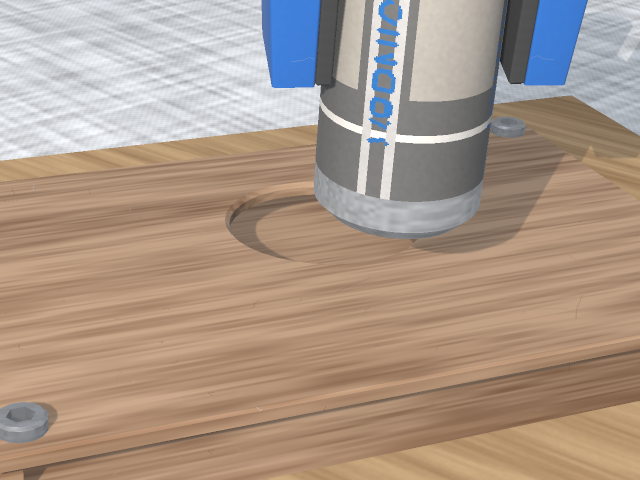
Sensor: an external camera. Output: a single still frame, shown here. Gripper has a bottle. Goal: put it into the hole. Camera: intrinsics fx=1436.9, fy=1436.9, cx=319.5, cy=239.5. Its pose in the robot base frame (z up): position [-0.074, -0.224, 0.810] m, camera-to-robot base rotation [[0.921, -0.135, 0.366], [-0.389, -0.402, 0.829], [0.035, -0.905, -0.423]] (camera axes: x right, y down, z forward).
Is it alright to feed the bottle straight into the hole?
Not yet. Swing the bottle's tail end 2° left and 3° farther from the camera, pivoting on its bottom. Move the bottle 10.4 mm left and 32.4 mm farther from the camera. Then guide it straight in.
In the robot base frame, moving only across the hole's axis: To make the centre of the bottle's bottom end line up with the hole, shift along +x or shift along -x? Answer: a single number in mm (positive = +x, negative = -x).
4.5
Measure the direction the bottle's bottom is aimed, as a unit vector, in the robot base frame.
[-0.01, 0.07, -1.00]
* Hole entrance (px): (324, 220)
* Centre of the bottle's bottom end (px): (395, 206)
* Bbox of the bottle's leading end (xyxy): [327, 176, 463, 238]
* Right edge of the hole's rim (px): (419, 225)
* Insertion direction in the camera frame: [-0.04, 0.91, 0.42]
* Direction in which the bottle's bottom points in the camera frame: [-0.07, 0.88, 0.48]
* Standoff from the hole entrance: 17.3 mm
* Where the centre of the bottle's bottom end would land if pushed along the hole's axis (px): (388, 316)
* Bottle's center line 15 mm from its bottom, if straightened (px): (401, 103)
